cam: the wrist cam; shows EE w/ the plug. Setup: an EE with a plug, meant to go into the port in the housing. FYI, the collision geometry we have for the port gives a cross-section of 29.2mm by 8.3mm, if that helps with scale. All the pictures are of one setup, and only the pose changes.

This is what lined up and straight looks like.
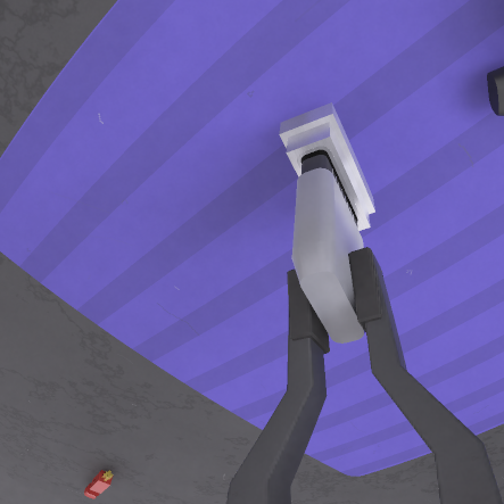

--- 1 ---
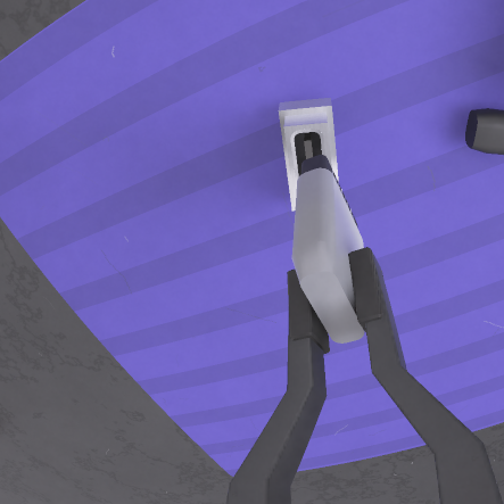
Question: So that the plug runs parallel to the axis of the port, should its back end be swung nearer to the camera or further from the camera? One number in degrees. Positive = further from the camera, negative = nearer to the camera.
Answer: -4
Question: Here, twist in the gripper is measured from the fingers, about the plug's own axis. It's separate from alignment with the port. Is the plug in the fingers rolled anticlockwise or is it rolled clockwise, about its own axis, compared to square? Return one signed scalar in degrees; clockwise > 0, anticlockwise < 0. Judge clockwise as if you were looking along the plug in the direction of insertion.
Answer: 0
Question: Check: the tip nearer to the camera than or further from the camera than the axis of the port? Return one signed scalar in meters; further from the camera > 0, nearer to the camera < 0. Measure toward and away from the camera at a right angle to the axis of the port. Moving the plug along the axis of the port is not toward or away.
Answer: -0.0005
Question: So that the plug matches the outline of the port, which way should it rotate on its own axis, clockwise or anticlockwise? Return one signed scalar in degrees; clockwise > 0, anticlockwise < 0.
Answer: 17
